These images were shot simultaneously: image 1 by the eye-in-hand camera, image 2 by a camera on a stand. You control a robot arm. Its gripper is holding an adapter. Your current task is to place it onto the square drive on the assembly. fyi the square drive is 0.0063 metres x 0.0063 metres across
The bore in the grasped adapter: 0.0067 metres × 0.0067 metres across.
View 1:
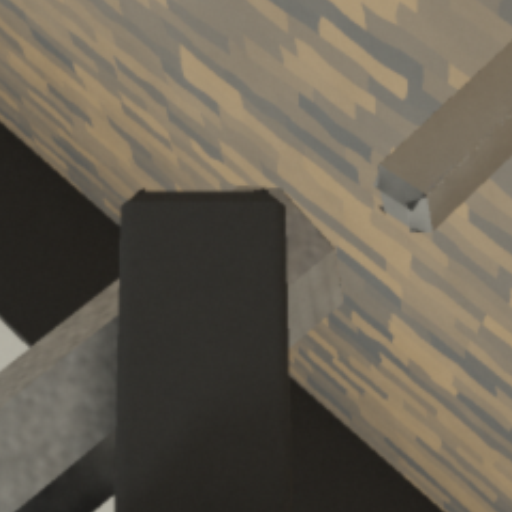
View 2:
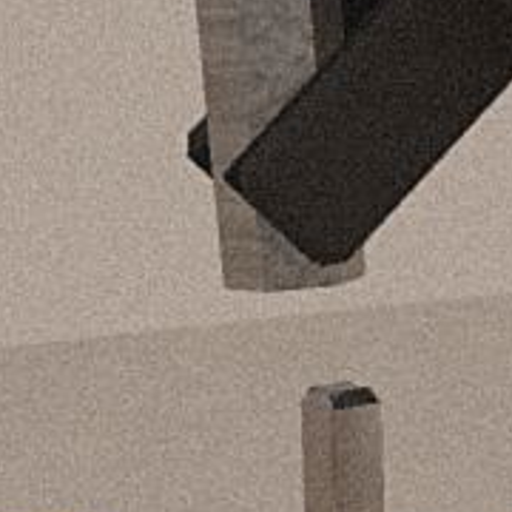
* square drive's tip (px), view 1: [394, 209]
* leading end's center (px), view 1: [293, 241]
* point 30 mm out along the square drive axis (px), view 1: [171, 419]
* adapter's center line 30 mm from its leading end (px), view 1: [43, 443]
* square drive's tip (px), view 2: [340, 386]
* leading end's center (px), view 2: [295, 283]
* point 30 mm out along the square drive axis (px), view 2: [332, 98]
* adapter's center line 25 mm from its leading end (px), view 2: [272, 39]
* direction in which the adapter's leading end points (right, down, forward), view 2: [0.07, 0.97, 0.22]
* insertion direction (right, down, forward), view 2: [0.00, 0.95, 0.30]
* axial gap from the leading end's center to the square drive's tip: 0.0105 m
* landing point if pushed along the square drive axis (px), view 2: [298, 382]
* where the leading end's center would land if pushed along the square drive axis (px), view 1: [370, 169]
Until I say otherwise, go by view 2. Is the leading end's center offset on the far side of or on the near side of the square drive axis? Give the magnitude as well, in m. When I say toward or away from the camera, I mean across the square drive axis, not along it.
far side, 0.0025 m
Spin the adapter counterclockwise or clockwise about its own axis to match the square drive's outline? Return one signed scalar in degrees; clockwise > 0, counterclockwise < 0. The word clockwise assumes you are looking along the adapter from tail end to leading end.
3
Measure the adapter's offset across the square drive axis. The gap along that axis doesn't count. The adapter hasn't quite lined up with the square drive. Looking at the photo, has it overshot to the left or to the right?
It has overshot to the left.
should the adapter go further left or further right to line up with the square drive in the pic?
further right
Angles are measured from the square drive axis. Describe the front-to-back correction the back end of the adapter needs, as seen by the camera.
Leaning toward the camera
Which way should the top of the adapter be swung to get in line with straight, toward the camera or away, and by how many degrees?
Toward the camera, 5°
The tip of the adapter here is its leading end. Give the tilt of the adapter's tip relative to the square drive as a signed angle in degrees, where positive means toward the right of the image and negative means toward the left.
+4°
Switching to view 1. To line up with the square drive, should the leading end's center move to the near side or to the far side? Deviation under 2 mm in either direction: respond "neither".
far side
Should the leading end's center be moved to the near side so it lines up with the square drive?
no
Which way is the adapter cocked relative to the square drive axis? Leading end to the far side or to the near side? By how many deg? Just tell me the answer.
far side, 5°
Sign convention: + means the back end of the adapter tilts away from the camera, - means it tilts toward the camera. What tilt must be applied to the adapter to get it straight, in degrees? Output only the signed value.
+5
